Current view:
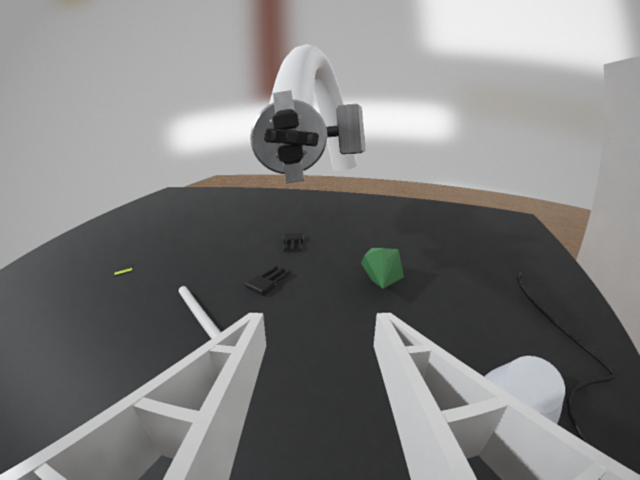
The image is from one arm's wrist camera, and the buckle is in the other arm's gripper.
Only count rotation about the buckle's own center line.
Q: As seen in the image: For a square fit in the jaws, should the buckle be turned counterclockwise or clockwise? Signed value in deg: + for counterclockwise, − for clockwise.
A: 14
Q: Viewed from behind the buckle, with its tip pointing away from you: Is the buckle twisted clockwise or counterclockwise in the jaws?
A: Counterclockwise
